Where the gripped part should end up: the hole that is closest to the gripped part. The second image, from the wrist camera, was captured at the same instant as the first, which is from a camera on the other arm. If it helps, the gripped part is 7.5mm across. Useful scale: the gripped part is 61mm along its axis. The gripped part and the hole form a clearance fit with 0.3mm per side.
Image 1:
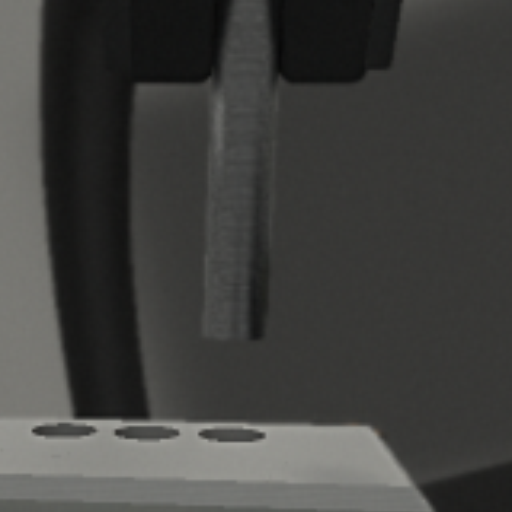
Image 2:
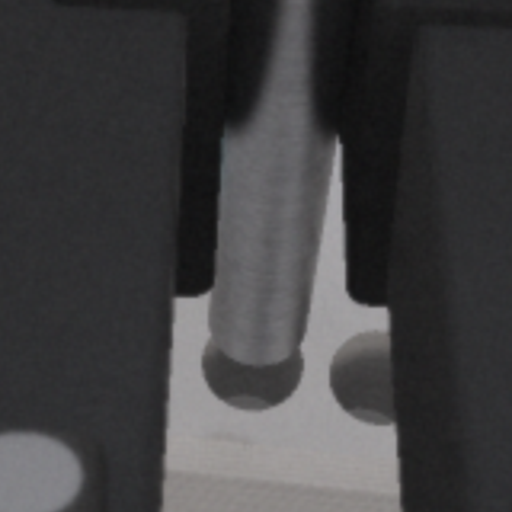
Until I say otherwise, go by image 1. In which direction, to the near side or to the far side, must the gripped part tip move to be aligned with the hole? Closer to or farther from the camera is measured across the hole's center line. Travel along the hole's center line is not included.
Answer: Near side
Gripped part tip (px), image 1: (235, 336)
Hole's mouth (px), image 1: (231, 434)
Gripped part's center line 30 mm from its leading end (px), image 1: (245, 62)
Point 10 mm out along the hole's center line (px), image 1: (234, 351)
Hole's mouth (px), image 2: (252, 363)
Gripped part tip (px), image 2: (257, 319)
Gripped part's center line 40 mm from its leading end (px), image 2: (290, 36)
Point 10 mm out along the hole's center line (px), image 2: (258, 310)
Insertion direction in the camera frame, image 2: [-0.05, 0.51, 0.86]
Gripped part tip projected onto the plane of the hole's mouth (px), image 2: (251, 380)
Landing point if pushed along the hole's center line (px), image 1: (231, 432)
